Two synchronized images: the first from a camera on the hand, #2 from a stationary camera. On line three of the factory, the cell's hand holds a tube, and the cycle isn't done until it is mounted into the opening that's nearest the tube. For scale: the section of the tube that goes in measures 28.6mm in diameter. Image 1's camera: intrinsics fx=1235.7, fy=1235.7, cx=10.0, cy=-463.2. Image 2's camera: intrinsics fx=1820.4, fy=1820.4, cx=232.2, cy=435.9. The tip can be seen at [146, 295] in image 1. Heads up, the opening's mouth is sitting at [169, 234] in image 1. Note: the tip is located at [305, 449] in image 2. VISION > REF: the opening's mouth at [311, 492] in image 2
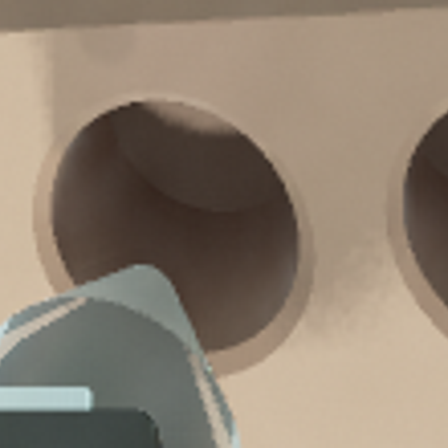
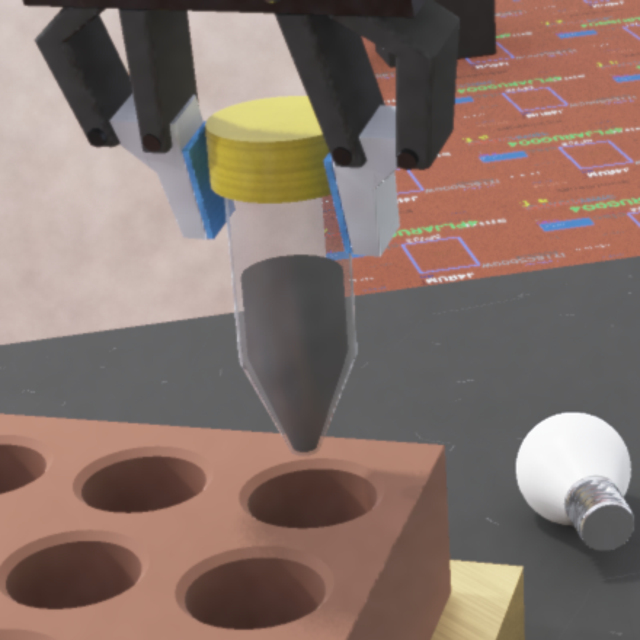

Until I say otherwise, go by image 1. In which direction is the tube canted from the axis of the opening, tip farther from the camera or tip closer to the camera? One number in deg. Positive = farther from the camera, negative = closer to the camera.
+0.4
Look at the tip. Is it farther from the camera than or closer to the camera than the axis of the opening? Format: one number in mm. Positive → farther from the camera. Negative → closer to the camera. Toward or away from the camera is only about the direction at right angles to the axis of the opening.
+1.6
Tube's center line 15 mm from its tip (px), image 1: [120, 374]
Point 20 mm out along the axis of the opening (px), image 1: [140, 329]
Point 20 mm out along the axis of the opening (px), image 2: [305, 420]
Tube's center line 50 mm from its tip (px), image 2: [291, 261]
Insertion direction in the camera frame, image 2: [0.09, 0.89, 0.44]
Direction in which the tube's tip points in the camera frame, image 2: [0.08, 0.89, 0.45]
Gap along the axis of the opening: 11.3 mm
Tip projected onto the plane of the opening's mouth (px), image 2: [308, 489]
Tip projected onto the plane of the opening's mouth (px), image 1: [162, 244]
